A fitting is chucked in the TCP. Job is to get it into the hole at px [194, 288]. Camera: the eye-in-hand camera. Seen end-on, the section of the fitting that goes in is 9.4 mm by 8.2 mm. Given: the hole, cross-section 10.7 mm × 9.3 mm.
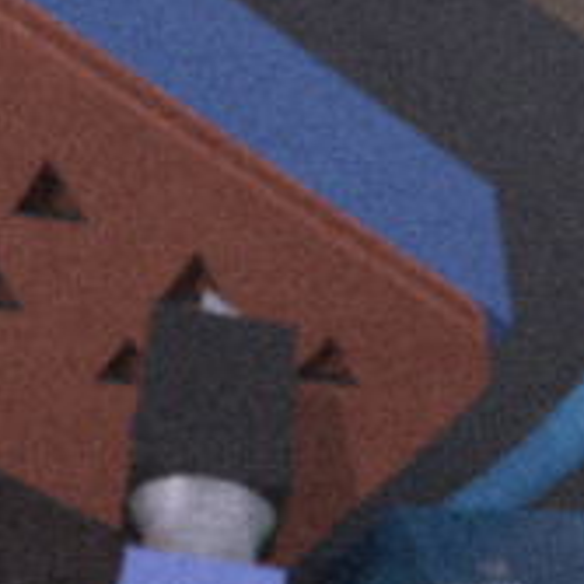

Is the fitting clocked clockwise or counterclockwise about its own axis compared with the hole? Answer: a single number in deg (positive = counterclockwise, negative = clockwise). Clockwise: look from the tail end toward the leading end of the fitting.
25

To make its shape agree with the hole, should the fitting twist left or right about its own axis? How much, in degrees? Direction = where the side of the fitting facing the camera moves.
25° right

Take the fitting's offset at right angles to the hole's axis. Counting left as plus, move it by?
4.1 mm

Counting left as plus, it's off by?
-4.1 mm

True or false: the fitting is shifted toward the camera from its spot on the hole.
True

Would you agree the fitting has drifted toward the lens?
Yes

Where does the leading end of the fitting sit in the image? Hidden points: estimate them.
(219, 319)

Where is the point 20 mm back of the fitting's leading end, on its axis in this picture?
(211, 414)

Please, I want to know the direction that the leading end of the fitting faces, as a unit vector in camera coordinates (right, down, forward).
[0.05, -0.77, 0.64]

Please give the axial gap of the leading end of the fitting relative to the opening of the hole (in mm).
27.8

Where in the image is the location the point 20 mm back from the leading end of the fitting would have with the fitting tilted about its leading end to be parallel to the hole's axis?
(211, 414)

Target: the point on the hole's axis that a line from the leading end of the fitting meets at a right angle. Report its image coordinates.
(182, 400)

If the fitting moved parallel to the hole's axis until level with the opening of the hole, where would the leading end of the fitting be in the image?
(228, 207)
